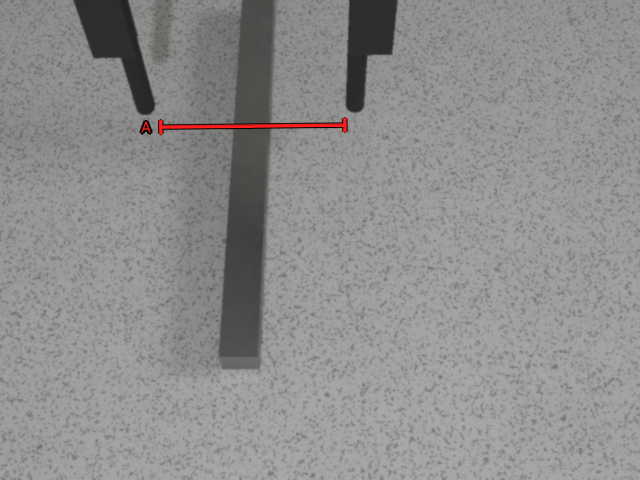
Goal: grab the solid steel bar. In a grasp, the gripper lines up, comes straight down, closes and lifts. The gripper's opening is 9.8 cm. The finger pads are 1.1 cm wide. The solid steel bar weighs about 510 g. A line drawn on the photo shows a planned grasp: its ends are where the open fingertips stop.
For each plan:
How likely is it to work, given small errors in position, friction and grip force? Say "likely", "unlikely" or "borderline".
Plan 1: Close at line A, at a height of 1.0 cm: likely
